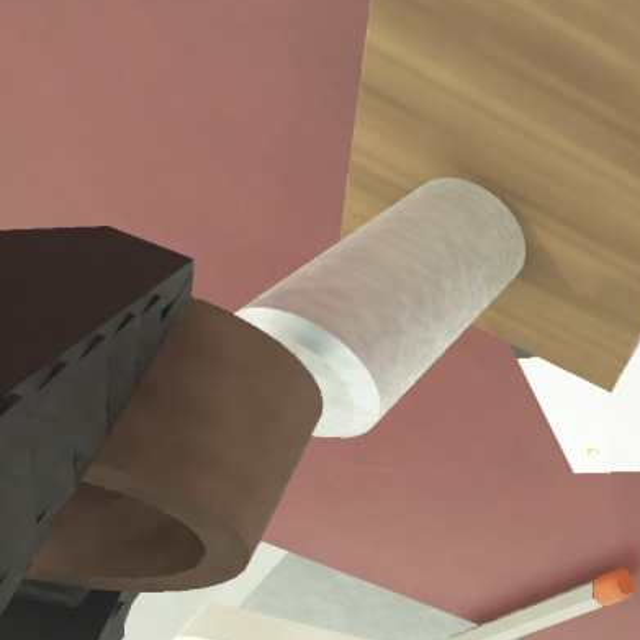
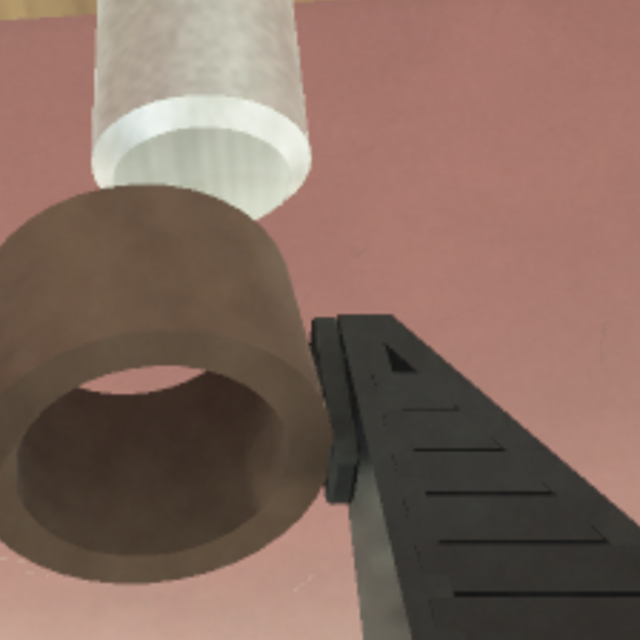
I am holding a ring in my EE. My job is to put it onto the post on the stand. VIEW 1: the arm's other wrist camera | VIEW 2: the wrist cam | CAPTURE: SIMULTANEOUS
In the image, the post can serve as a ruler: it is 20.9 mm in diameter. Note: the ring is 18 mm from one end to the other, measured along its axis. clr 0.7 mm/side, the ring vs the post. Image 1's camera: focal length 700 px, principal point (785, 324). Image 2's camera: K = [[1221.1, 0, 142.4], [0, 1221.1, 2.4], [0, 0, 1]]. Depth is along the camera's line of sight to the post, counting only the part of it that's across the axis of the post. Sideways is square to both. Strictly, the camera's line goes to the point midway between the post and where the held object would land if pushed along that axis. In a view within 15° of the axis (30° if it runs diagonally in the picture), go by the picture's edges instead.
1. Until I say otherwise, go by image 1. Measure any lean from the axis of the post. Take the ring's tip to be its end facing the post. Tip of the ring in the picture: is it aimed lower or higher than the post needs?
higher
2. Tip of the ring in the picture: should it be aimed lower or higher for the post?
lower
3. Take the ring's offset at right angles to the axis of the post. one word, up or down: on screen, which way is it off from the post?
up
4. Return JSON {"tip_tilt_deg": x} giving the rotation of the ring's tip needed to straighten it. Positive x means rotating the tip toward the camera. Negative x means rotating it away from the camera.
{"tip_tilt_deg": 2}
